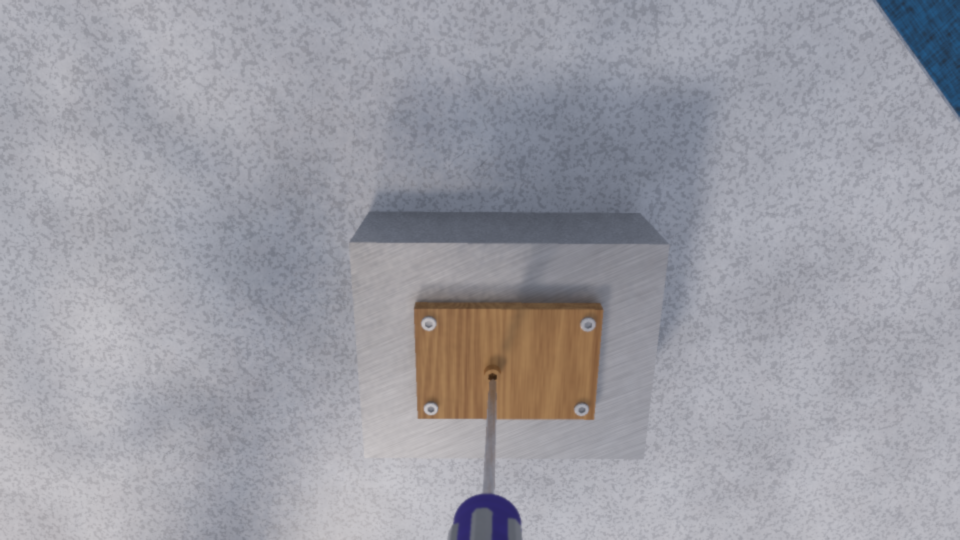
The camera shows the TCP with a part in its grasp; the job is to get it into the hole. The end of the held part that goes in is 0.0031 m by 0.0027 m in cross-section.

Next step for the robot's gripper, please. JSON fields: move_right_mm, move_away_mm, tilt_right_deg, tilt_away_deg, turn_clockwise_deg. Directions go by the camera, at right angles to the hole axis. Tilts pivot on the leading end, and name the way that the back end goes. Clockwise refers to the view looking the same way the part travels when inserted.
{"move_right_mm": 0.0, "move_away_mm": 0.1, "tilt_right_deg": 2, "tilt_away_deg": 8, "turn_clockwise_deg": 0}
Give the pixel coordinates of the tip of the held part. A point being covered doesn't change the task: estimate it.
x=492, y=382
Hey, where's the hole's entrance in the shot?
x=492, y=377
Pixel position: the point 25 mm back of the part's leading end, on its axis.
x=491, y=412
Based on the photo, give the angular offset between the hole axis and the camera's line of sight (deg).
30.6
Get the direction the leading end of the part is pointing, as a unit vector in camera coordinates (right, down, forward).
[0.04, -0.21, 0.98]
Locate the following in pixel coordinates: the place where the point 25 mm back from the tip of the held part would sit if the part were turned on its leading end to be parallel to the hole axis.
x=494, y=422
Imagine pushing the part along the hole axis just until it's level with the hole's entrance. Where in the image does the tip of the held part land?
x=492, y=377
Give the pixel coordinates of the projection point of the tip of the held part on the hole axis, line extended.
x=492, y=383
